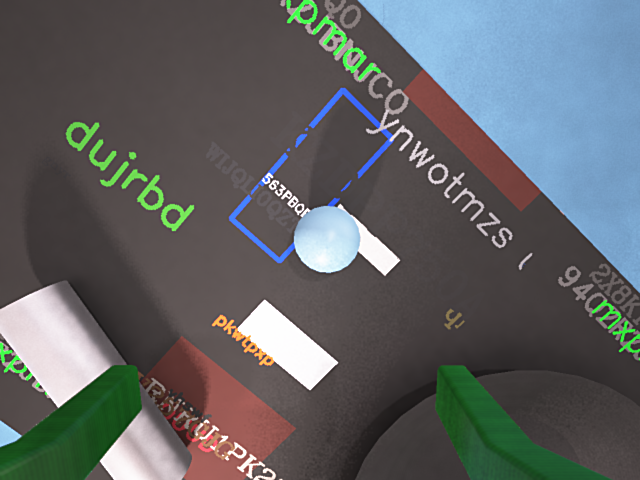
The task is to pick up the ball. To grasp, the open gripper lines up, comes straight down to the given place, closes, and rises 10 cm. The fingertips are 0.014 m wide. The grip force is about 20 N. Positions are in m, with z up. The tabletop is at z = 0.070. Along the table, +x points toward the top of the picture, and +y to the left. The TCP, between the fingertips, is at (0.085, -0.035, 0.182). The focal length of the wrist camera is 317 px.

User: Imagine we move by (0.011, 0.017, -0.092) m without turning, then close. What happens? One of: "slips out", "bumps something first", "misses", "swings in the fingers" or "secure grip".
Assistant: bumps something first

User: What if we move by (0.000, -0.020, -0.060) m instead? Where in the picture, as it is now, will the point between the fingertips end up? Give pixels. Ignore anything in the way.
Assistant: (346, 304)

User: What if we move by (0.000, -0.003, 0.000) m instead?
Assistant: (297, 389)
